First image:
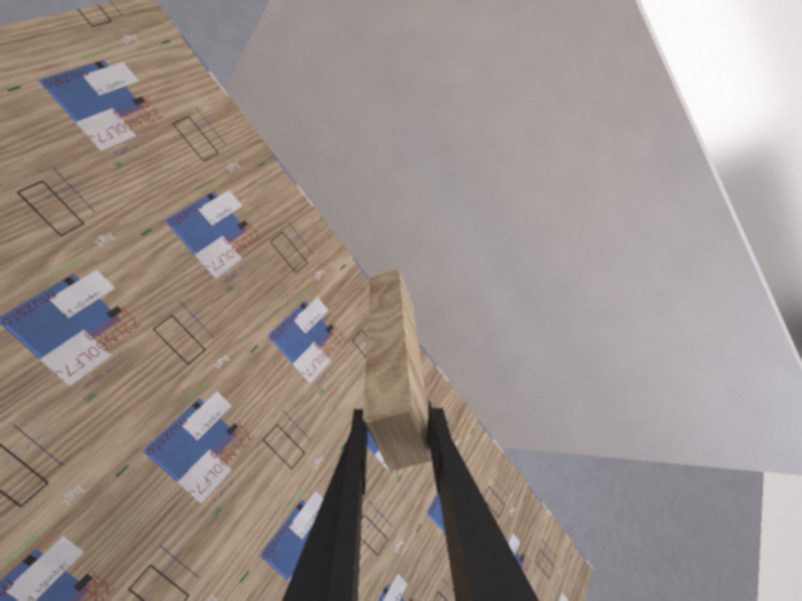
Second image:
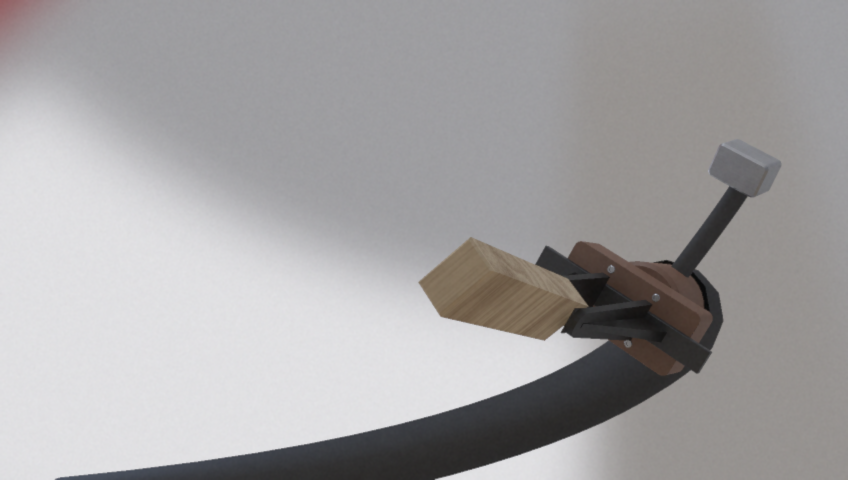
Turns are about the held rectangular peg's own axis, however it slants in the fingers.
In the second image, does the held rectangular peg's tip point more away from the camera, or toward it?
toward
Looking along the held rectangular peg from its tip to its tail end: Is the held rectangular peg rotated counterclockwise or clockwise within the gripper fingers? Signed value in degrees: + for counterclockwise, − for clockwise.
-19
